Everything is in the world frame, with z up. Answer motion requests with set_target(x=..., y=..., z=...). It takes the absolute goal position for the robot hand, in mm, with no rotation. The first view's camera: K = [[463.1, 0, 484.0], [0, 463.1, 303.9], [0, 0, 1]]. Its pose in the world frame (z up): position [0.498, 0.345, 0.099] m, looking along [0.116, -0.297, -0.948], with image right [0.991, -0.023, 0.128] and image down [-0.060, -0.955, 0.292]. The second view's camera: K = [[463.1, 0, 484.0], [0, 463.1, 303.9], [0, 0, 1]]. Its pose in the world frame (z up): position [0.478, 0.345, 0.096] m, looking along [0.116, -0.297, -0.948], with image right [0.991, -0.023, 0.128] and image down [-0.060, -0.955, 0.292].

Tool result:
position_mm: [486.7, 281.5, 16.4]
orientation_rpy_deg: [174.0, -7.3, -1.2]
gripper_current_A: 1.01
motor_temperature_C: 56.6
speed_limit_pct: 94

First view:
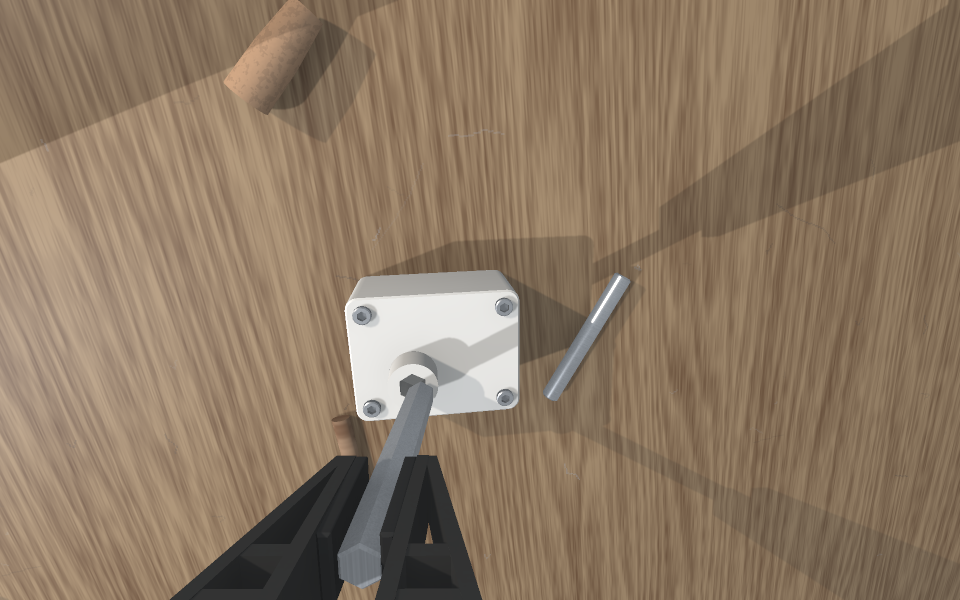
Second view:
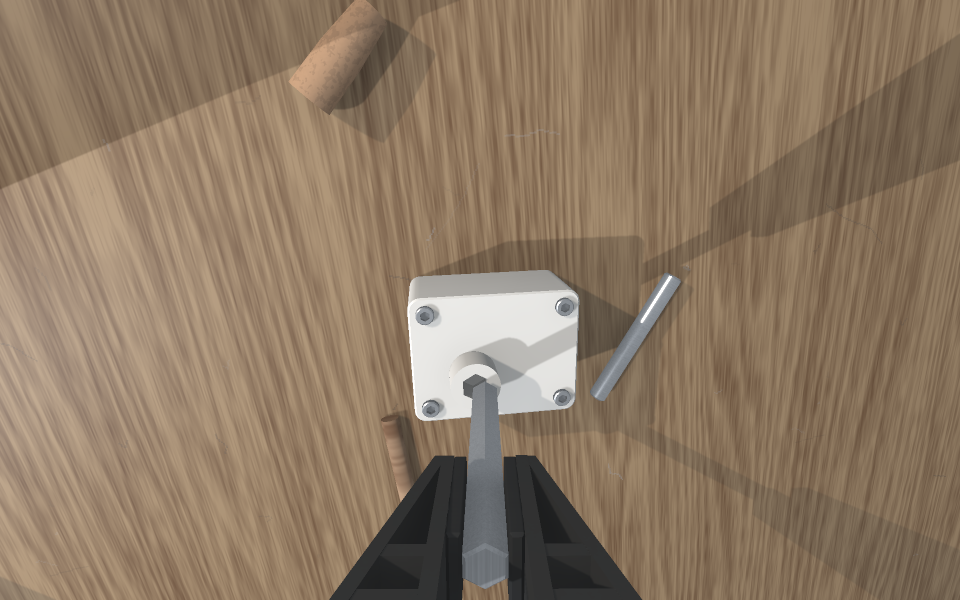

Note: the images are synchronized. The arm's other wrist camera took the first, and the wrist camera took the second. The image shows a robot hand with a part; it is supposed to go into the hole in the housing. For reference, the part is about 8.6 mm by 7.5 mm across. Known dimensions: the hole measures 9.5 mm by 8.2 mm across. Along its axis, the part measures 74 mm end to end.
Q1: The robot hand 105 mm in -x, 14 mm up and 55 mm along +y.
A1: set_target(x=381.7, y=336.5, z=30.4)
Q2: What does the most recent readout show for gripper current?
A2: 1.01 A
